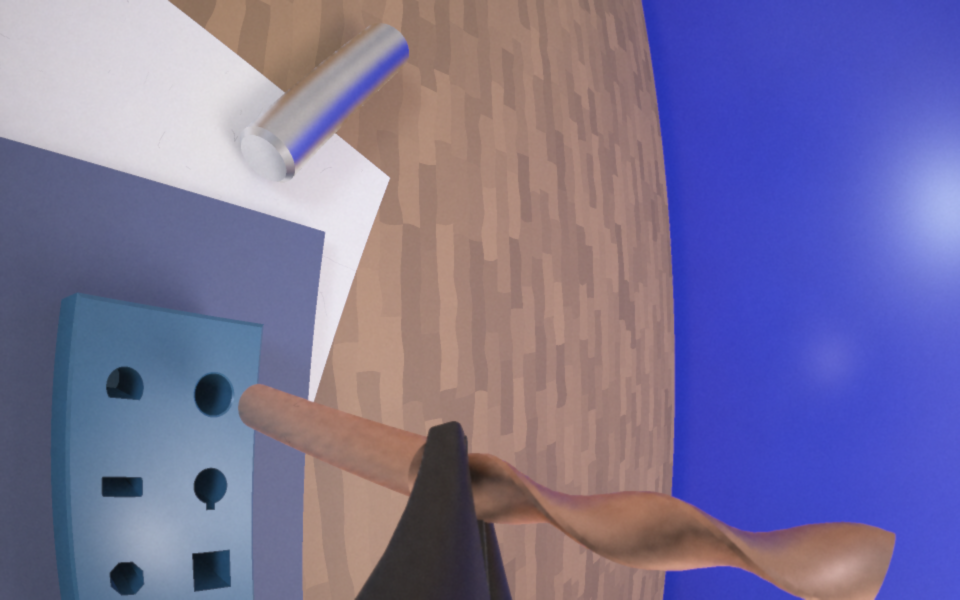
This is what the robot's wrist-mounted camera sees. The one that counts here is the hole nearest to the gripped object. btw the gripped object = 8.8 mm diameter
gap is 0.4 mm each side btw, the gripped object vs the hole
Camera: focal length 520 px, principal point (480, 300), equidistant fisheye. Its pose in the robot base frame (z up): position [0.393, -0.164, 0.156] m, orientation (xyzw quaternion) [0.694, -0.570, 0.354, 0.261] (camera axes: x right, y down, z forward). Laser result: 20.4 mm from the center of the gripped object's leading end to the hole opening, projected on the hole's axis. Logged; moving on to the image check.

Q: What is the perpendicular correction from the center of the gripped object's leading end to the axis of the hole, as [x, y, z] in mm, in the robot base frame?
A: [-0.1, 0.2, 0.0]
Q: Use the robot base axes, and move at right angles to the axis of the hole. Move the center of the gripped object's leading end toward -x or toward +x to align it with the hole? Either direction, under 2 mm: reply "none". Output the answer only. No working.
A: none
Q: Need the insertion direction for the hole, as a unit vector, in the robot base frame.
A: [0.00, 0.00, -1.00]
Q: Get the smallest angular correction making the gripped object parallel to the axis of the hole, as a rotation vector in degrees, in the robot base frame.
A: [-4, 5, 0]
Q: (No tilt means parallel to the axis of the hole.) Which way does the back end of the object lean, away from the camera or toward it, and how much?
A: Away from the camera, 5 degrees.
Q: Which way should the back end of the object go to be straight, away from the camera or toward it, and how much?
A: Toward the camera, 5 degrees.
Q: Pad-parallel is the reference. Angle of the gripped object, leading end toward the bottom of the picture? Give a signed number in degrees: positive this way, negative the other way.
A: -7
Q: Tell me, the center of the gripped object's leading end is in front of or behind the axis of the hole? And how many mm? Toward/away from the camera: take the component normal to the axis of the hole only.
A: Behind, 0.2 mm
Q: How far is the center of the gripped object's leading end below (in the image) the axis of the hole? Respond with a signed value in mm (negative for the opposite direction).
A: -0.2
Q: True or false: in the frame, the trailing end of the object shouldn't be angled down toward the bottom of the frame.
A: True
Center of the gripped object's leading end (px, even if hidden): (255, 405)
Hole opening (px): (214, 394)
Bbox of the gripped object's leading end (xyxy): [239, 387, 269, 422]
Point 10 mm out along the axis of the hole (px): (232, 399)
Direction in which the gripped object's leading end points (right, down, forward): [-0.82, -0.06, 0.57]
